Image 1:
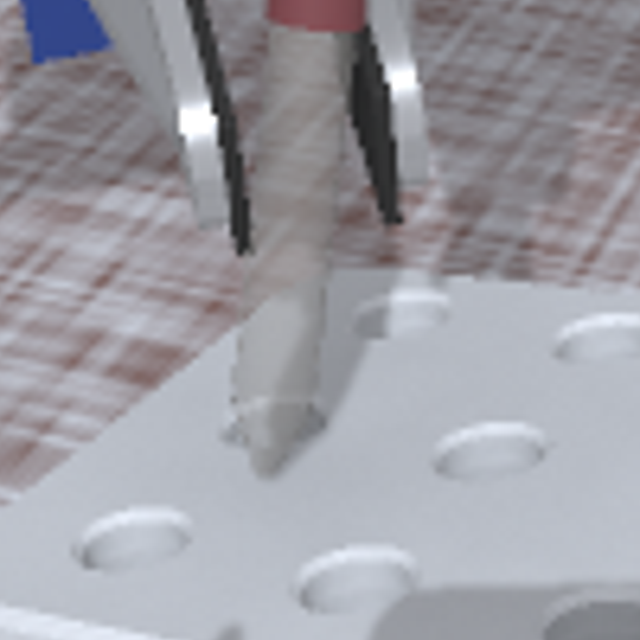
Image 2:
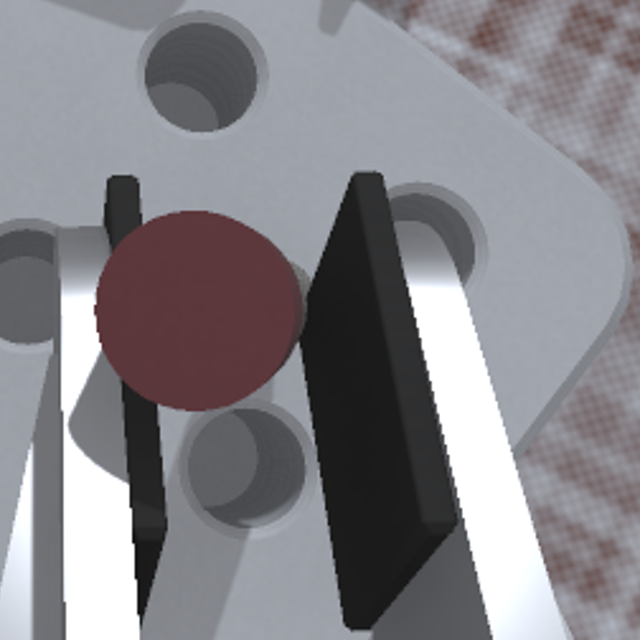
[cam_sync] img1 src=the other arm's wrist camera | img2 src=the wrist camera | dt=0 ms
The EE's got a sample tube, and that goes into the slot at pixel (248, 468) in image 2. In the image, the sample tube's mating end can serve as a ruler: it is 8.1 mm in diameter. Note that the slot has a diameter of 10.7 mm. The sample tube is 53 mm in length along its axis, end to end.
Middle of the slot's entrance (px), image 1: [275, 420]
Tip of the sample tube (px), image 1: [264, 474]
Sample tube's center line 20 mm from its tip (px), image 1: [286, 281]
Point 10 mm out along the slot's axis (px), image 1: [259, 333]
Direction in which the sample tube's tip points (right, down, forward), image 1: [-0.08, 0.94, 0.33]
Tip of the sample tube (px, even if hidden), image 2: [275, 303]
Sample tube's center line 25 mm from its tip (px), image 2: [248, 305]
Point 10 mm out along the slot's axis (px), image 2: [271, 475]
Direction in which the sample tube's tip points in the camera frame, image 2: [0.26, 0.06, 0.96]
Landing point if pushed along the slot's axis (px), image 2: [271, 304]
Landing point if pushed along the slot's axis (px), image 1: [267, 488]

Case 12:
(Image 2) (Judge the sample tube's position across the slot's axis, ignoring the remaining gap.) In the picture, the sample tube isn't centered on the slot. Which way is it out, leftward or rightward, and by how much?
Rightward, 2 mm

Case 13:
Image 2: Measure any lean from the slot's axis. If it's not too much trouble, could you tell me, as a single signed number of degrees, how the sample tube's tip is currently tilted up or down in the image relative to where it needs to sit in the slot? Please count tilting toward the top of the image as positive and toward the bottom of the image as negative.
+4.5°

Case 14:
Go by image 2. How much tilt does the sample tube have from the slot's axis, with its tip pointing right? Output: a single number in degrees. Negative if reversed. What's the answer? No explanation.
+15.9

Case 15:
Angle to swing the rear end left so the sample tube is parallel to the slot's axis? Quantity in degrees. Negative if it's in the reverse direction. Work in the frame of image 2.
-15.9

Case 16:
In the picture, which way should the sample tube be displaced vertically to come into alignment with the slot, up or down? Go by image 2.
Down

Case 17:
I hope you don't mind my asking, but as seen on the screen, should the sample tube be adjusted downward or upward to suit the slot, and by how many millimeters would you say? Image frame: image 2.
Downward, 15 mm

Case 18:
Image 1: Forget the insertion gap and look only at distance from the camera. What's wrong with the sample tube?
Too close to the camera.

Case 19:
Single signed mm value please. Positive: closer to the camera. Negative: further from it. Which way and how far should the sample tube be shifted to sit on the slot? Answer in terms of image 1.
-15
